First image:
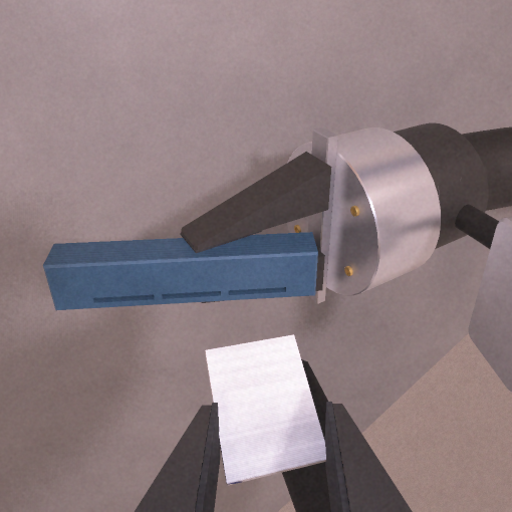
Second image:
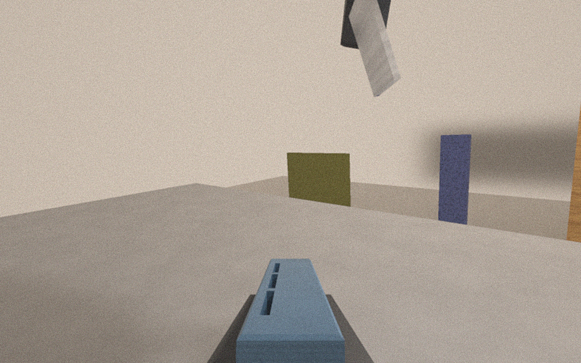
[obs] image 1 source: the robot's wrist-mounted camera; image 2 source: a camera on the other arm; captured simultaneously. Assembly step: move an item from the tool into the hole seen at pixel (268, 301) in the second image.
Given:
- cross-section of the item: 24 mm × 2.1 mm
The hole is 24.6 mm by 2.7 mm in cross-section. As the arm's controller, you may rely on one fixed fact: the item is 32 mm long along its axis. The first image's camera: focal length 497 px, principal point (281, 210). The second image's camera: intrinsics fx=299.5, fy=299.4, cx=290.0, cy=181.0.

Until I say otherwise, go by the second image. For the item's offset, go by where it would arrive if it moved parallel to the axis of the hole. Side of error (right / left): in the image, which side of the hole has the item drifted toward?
Right
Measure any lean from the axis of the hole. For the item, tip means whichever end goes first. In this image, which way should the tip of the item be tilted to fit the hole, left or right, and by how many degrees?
Left, 17 degrees
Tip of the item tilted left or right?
Right
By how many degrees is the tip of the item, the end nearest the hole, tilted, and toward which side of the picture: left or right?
17° to the right
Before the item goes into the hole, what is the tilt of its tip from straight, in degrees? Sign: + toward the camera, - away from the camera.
-12°
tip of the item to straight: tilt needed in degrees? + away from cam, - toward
-12°
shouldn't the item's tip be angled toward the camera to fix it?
yes
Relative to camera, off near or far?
Far
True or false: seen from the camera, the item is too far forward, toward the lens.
False
